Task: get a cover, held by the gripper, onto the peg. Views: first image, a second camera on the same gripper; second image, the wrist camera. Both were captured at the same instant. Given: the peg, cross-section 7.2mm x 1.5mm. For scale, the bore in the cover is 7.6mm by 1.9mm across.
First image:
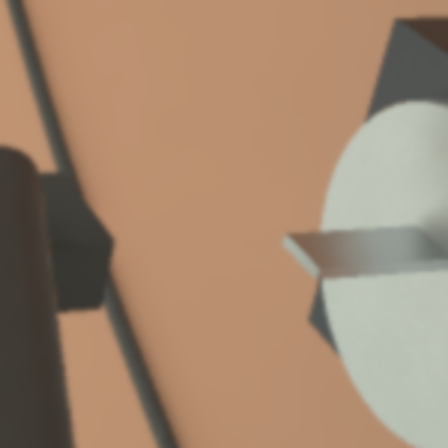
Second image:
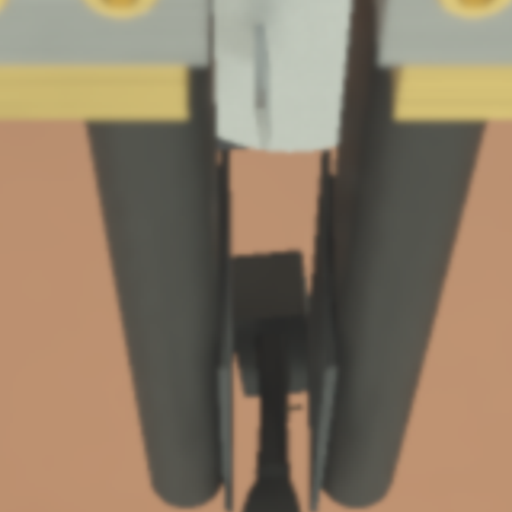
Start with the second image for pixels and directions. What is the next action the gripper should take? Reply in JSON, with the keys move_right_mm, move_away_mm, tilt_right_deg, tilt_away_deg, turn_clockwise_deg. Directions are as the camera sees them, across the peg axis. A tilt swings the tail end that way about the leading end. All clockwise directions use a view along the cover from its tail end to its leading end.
{"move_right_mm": -1.0, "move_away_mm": -6.6, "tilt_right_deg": 0, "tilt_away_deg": 0, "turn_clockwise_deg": 0}
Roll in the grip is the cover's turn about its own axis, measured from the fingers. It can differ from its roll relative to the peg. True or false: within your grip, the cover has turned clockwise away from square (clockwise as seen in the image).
False
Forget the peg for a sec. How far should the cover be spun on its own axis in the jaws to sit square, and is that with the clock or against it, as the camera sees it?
7 degrees with the clock
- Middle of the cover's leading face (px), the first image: [82, 238]
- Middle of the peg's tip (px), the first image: [300, 256]
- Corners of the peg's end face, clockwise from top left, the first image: [285, 233], [319, 269], [316, 280], [282, 244]
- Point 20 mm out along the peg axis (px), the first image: [138, 267]
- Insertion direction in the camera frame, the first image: [0.95, -0.03, 0.30]
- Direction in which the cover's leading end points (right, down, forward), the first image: [0.95, -0.03, 0.30]
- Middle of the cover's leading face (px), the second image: [272, 291]
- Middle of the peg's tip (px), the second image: [262, 128]
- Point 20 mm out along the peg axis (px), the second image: [263, 234]
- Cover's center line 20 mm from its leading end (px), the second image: [273, 414]
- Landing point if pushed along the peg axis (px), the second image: [270, 164]
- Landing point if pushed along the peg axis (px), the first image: [270, 227]
